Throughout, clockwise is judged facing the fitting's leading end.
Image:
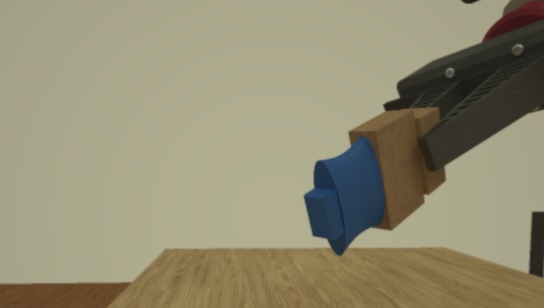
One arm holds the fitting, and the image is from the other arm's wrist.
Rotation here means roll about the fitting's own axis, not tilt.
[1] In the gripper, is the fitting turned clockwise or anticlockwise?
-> Clockwise
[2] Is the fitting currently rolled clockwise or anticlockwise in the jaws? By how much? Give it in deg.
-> Clockwise, 12°
